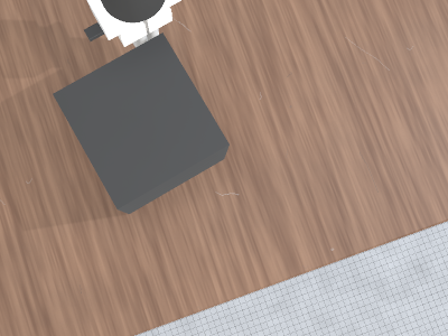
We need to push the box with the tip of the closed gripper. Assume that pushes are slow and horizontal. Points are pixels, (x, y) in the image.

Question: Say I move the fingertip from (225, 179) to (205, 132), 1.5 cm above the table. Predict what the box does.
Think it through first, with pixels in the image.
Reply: In the image, it goes mostly up.
The center of mass is at (145, 129). Projected to the push's height, it's at (147, 134).
The push's line passes right of the center of mass.
Pushing up, right of the center of mass, turns it counterclockwise.
Answer: It slides, and turns counterclockwise by about 20° (seen from above).
